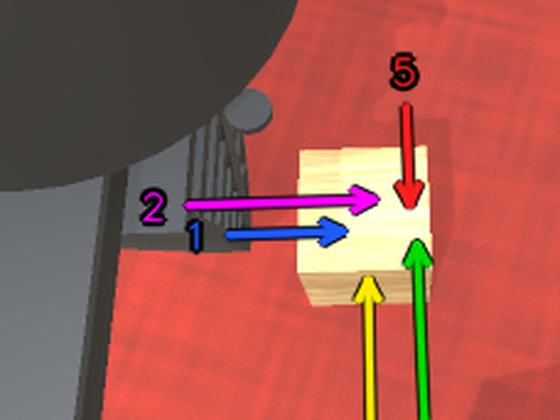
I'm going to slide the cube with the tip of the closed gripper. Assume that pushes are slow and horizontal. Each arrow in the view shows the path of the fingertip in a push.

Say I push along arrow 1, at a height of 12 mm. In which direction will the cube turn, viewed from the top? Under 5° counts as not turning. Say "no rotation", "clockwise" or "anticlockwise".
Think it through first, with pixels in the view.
The push goes from (229, 234) to (342, 231).
In the view, it goes mostly right.
The center of mass is at (366, 229).
The push's line passes through the center of mass.
Pushing right, through the center of mass, slides it with almost no turn.
Answer: no rotation
